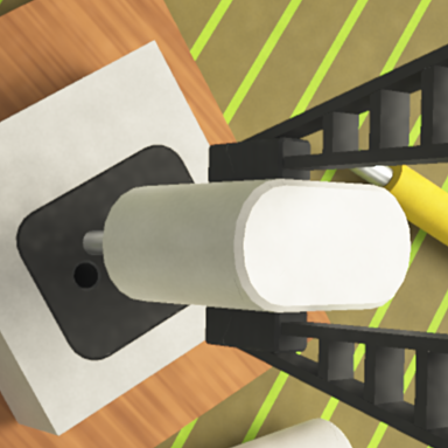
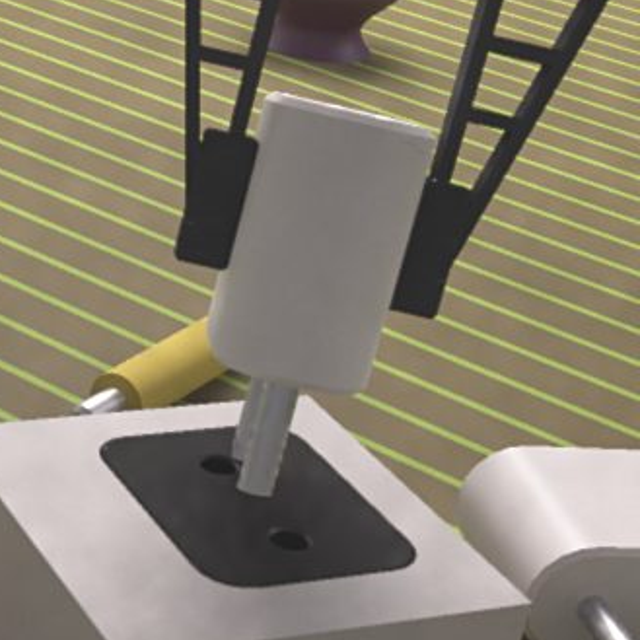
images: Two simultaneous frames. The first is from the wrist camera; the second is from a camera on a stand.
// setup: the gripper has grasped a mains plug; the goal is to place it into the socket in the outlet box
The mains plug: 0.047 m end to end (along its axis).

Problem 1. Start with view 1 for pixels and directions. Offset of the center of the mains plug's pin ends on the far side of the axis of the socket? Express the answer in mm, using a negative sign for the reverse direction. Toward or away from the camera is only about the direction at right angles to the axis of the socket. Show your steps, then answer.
View 1: tip at (132, 243), socket at (127, 250)
View 2: tip at (249, 478), socket at (253, 500)
Let g be the gap along the axis, d the offset away from view 1's camera, and s the offset downward in view 1
s ≈ -1.2 mm
In view 1 it looks 1.1 mm out along the axis: 0.39 g + 0.92 d + 0.01 s = 1.1
In view 2 it looks 2.7 mm out along the axis: 0.88 g + 0.46 d + 0.12 s = 2.7
Solving: g = 3.3 mm, d = -0.2 mm
=> -0.2
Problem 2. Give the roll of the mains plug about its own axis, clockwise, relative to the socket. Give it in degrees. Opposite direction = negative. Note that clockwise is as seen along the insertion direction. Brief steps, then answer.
Across its tip, its midline runs from (131, 254) to (132, 232)
Matched to the socket, that would run from (136, 253) to (127, 233)
So it's rolled about 29° clockwise
=> 29
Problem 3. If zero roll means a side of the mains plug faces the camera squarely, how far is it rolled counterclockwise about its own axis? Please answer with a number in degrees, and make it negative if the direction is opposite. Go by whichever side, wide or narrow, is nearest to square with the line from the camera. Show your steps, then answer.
Across its tip, its midline runs from (131, 254) to (132, 232)
Square to the camera, that would run from (131, 254) to (132, 232)
So it's rolled about 0°
=> 0
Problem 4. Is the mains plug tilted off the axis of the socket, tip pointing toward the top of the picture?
Yes
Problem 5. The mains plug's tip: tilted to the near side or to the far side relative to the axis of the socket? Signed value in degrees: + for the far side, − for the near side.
-15
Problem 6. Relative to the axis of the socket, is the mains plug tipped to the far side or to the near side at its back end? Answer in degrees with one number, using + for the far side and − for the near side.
15
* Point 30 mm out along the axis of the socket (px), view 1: (199, 237)
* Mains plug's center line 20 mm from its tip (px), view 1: (207, 244)
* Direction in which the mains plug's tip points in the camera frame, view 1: [-0.57, -0.02, 0.82]
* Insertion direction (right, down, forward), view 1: [-0.31, 0.06, 0.95]
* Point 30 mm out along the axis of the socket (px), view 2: (298, 284)
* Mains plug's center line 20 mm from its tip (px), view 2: (290, 325)
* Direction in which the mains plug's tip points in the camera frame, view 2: [-0.22, 0.94, 0.26]
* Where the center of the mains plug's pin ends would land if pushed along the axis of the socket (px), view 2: (244, 500)
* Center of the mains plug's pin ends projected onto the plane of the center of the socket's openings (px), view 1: (125, 244)
